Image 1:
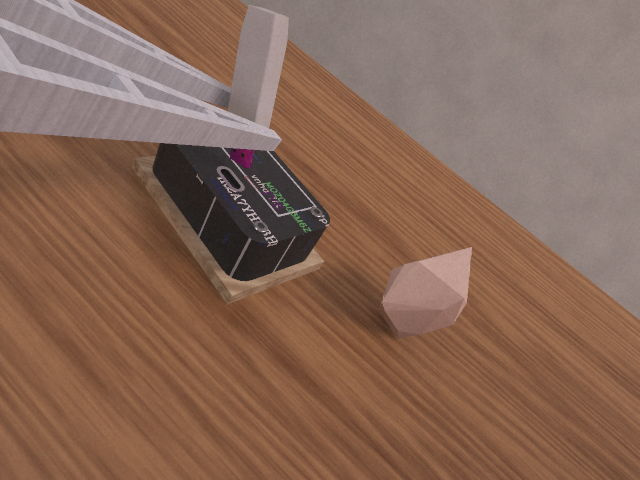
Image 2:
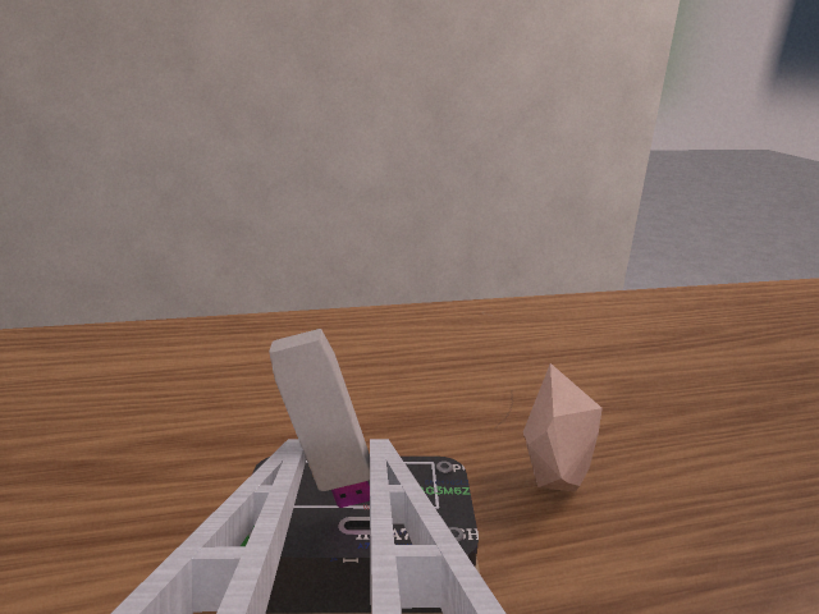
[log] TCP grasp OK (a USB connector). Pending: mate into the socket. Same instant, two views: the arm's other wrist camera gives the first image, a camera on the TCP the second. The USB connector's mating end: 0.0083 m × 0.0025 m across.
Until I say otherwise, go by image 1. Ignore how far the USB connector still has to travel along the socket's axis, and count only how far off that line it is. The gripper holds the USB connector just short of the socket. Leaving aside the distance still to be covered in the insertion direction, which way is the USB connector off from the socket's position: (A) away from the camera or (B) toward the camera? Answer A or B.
A
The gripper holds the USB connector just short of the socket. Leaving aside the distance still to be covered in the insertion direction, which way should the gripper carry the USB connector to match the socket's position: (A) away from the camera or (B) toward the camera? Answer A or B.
B
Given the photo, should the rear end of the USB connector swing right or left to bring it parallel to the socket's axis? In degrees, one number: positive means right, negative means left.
+12
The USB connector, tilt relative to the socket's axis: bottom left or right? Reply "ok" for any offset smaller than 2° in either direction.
Right
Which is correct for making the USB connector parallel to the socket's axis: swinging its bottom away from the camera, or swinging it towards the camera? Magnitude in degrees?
Away, 12°
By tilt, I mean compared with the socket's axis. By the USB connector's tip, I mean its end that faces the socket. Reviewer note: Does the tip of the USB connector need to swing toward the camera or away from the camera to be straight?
The tip needs to swing 12° away from the camera.
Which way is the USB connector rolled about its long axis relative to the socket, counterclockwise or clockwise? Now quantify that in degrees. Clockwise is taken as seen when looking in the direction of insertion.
Counterclockwise, 1°
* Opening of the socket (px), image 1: (230, 178)
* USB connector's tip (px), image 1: (239, 162)
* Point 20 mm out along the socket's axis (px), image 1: (254, 123)
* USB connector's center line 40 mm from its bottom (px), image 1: (267, 17)
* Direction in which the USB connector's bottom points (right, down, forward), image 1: [-0.25, 0.85, 0.46]
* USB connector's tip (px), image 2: (355, 501)
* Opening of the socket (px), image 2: (363, 525)
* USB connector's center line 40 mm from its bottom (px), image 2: (298, 347)
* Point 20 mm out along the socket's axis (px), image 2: (364, 451)
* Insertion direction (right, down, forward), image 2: [-0.04, 0.92, 0.40]
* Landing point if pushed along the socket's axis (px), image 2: (355, 515)
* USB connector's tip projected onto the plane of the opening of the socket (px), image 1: (235, 173)
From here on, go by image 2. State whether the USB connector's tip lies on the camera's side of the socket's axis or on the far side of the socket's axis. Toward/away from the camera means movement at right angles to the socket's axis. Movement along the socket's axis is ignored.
Far side
